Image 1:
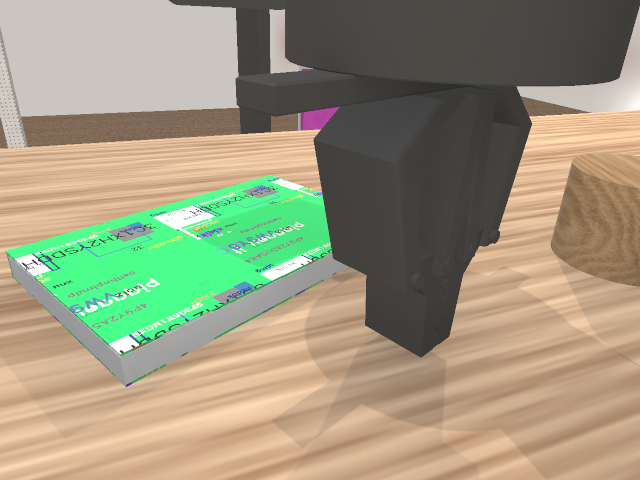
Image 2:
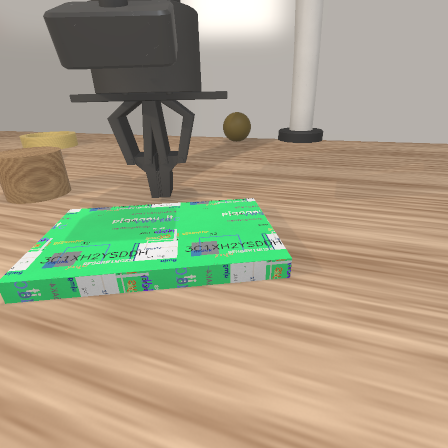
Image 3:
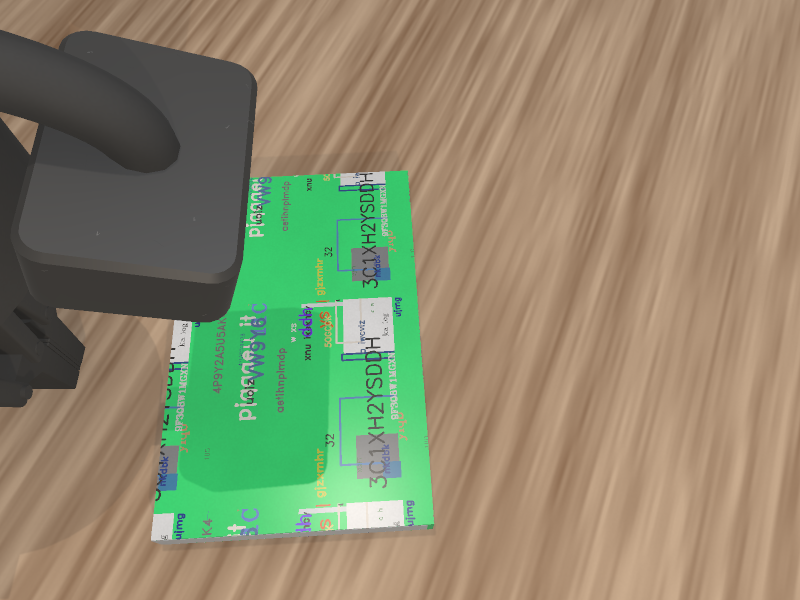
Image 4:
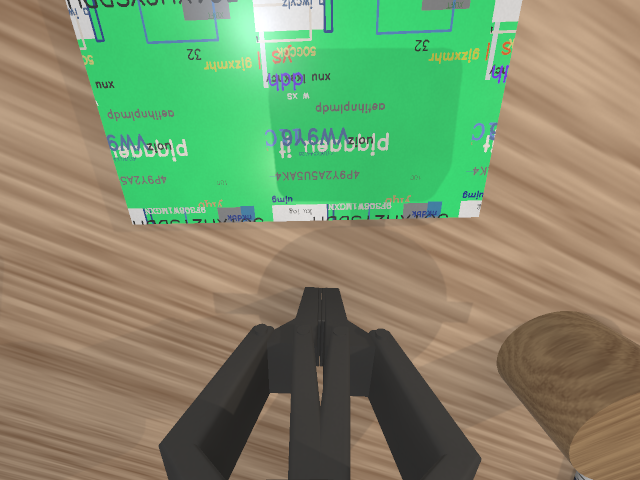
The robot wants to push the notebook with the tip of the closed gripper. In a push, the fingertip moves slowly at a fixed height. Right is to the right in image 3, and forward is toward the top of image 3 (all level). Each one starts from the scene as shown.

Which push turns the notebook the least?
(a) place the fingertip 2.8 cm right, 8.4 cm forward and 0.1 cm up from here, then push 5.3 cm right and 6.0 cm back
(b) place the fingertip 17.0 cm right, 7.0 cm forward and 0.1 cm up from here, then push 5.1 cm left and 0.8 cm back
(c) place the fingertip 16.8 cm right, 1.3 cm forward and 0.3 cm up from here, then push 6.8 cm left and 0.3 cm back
(c)
